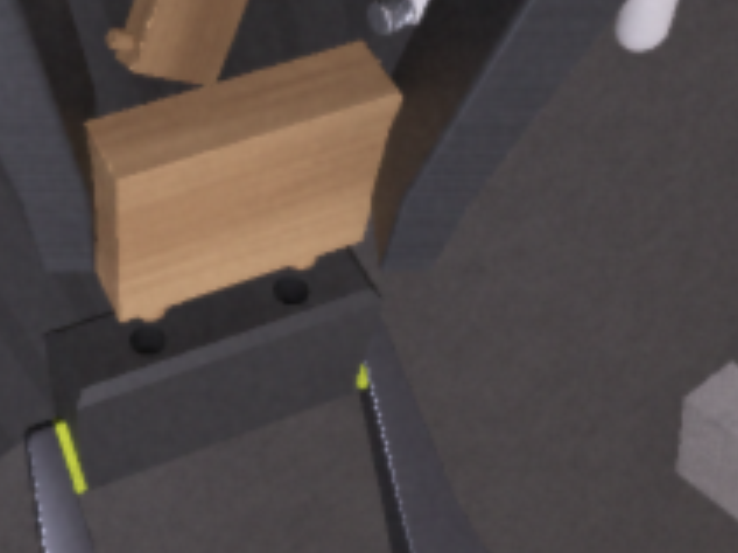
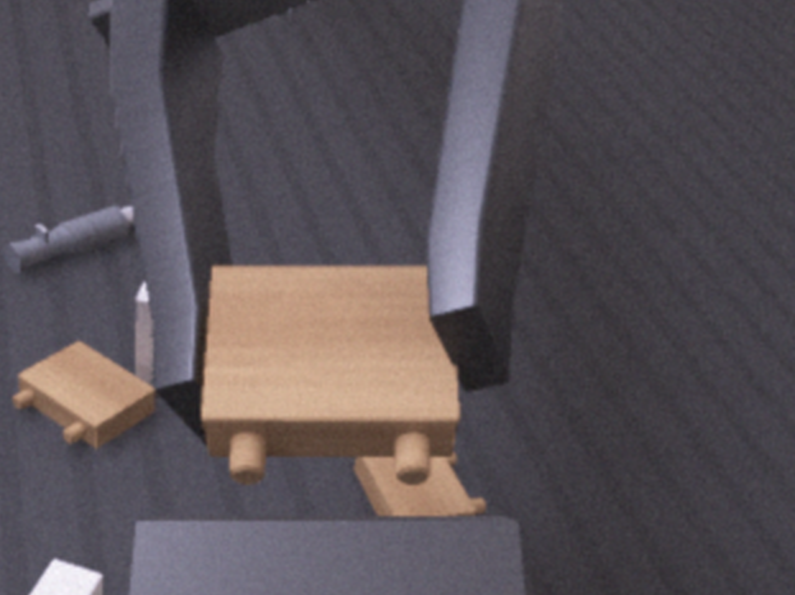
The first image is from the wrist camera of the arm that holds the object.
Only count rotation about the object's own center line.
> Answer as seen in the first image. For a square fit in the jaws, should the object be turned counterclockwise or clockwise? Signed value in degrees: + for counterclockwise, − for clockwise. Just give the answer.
-22
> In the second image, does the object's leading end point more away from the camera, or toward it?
toward
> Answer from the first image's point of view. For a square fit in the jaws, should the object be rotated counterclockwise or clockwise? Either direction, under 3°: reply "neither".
clockwise
